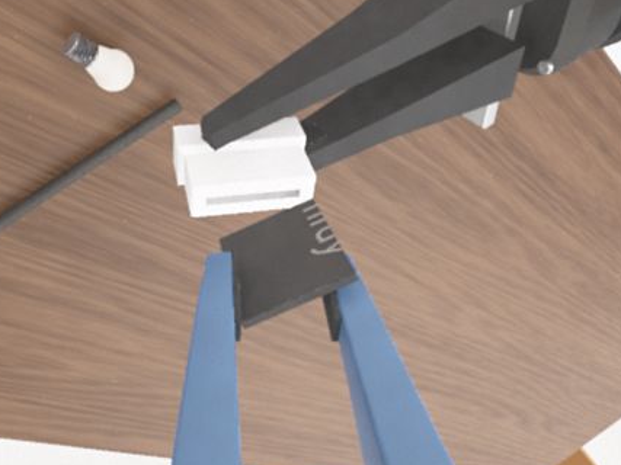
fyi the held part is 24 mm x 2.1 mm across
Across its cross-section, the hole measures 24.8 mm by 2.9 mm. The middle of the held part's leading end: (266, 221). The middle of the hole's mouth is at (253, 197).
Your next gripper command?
Swing the held part's tail end 14 degrees away from the camera, pivoting on its leading end. Turn it 23 degrees clockwise, as seen from its tail end. Move the held part 1.2 mm left and 4.5 mm away from the camera. Then push it straight in.

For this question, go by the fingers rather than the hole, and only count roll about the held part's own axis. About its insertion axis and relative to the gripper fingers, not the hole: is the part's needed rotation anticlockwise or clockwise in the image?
clockwise

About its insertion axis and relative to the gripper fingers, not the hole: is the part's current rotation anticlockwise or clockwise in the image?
anticlockwise
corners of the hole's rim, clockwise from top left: (205, 197), (300, 188), (299, 197), (205, 206)
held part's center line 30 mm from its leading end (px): (297, 295)
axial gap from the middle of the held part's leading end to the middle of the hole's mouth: 14.3 mm
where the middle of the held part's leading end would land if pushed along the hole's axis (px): (253, 183)
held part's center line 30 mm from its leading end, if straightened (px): (300, 321)
